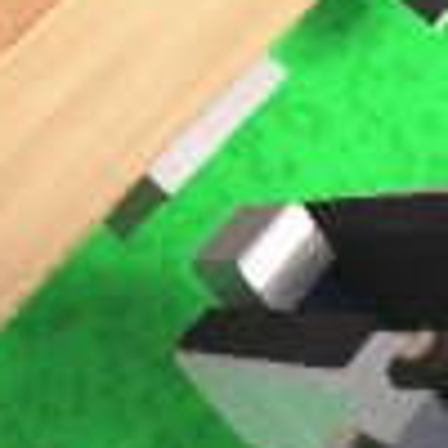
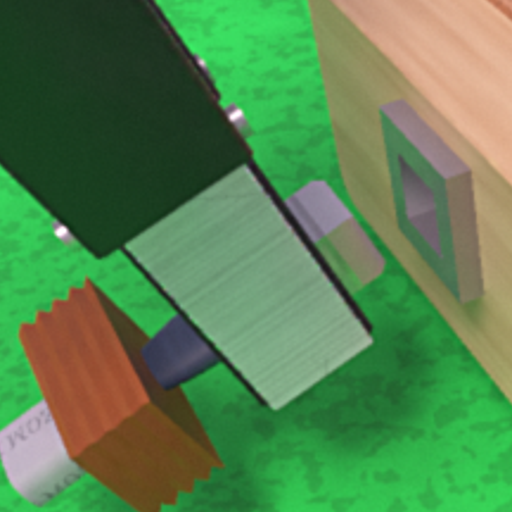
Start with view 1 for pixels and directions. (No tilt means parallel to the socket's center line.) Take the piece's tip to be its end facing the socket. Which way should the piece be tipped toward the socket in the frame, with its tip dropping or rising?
dropping

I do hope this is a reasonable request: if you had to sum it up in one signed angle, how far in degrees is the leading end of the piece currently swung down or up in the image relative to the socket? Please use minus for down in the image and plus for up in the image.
+8°

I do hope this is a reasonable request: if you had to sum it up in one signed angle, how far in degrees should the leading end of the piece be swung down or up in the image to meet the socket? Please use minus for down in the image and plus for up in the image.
-8°

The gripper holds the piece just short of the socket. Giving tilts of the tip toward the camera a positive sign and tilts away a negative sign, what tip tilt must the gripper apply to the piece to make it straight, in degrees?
-19°

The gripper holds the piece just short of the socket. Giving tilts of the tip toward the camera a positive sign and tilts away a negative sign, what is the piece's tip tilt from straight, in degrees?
+19°

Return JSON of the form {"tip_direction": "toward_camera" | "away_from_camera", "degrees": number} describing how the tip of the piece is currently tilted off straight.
{"tip_direction": "toward_camera", "degrees": 19}

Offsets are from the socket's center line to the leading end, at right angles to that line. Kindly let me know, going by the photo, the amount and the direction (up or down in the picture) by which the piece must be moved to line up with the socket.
Up, 4 mm

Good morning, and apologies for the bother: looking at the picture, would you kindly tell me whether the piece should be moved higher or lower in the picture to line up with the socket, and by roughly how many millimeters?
Higher, by 4 mm

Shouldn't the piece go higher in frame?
Yes
